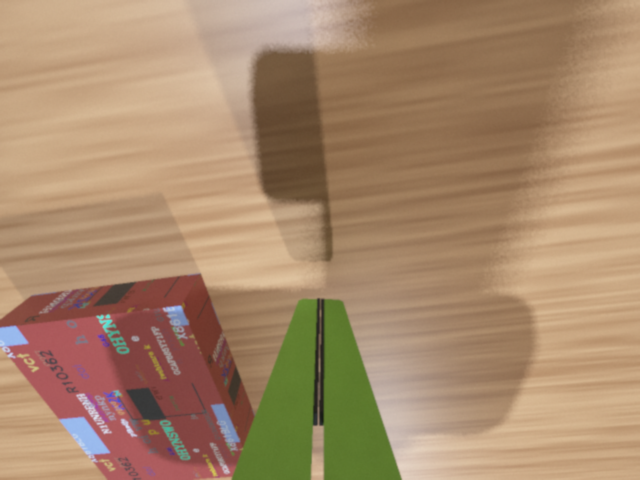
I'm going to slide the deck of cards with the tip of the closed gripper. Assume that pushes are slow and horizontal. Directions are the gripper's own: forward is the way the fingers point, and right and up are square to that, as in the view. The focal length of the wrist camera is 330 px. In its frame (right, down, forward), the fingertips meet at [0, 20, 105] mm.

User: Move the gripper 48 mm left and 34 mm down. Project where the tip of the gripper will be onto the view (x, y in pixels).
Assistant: [187, 375]

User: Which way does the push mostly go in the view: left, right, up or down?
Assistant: left

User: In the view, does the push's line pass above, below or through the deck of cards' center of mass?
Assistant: Through it

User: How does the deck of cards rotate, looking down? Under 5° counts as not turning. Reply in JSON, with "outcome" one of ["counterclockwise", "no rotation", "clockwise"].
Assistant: {"outcome": "no rotation"}

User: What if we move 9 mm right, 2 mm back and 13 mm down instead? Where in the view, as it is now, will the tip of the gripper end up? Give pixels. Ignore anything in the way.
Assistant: [347, 340]
